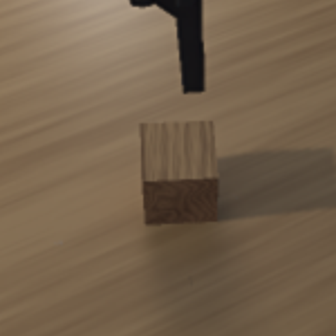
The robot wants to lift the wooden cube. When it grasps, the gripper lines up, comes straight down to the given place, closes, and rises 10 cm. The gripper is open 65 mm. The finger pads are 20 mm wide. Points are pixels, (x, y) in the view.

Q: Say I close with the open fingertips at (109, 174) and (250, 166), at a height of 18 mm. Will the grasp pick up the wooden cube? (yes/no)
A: yes
